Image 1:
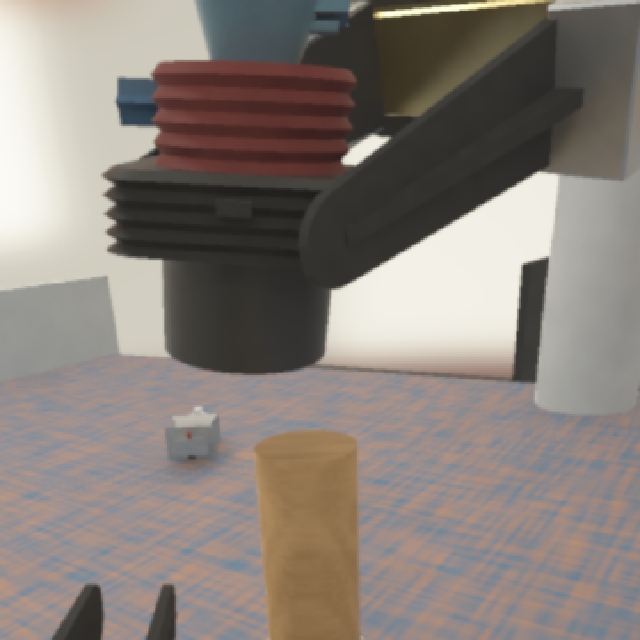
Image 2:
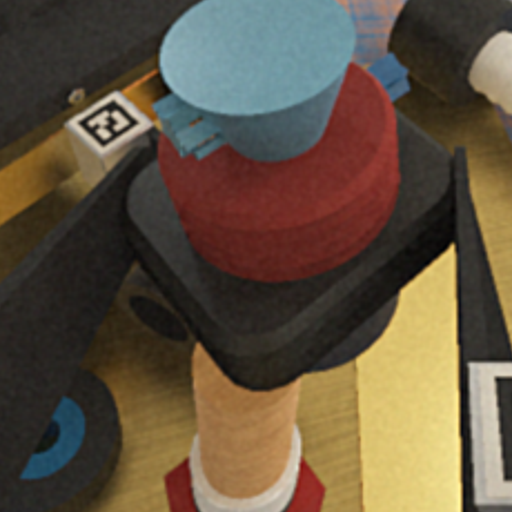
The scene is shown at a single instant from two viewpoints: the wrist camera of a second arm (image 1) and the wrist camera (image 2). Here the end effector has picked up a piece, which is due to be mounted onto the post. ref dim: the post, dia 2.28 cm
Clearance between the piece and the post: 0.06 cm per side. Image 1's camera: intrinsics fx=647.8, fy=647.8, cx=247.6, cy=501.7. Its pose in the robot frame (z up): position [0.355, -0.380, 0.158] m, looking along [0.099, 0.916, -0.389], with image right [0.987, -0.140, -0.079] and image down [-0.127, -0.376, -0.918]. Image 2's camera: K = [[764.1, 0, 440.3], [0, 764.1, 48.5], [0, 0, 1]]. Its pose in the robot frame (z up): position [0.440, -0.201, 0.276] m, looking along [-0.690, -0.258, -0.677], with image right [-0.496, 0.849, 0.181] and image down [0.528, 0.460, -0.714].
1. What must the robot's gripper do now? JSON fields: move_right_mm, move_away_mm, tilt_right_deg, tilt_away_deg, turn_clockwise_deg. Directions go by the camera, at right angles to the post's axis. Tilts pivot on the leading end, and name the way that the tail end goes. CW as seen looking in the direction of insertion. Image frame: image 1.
{"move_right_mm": 11.7, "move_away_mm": -5.4, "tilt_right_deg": -7, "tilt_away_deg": 8, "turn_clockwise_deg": 0}
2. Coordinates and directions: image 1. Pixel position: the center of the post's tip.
(305, 445)
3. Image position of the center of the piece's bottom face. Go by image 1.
(245, 347)
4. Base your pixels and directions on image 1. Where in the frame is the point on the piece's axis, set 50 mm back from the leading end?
(254, 69)
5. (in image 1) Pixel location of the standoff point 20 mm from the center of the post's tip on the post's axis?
(300, 353)
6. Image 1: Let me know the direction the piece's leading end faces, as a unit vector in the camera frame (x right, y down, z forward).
[-0.04, 0.86, 0.52]
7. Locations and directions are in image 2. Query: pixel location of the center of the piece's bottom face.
(314, 287)
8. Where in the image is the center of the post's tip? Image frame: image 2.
(248, 357)
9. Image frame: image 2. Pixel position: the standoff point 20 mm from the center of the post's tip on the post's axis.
(250, 312)
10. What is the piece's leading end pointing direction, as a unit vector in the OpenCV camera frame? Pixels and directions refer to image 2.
[0.00, 0.72, 0.69]
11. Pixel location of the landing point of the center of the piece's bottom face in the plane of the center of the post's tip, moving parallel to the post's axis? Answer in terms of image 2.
(307, 336)
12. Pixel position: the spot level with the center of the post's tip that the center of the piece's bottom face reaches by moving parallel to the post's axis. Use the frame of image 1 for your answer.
(252, 441)
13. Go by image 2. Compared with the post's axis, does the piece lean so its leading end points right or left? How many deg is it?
right, 10°
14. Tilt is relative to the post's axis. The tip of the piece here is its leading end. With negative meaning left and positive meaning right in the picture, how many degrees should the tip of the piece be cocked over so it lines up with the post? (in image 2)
-10°
